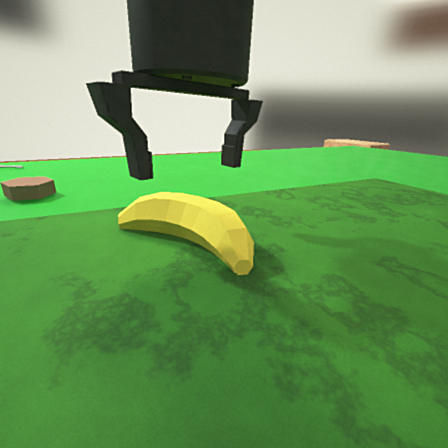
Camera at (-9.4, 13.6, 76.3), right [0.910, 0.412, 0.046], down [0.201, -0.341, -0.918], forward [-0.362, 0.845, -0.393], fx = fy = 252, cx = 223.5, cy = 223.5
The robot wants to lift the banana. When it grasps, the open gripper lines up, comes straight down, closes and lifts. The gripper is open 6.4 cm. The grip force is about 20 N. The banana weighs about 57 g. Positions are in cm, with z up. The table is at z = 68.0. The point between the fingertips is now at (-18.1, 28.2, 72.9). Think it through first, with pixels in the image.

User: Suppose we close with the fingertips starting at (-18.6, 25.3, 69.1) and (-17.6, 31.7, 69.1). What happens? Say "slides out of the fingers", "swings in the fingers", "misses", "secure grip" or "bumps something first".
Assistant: Open fingertips: (162, 235) and (219, 209)
Their height above the table: 1.1 cm
Way in: clear.
The fingers overlap it by 1.7 cm from their tips.
Width at the pads: 3.2 cm
Once gripped, the pads press on it head-on.
Weight: about 57 g
Center of mass: (189, 221), 0.5 cm horizontally from the middle of where it's gripped
The pads can hold that.
Answer: secure grip
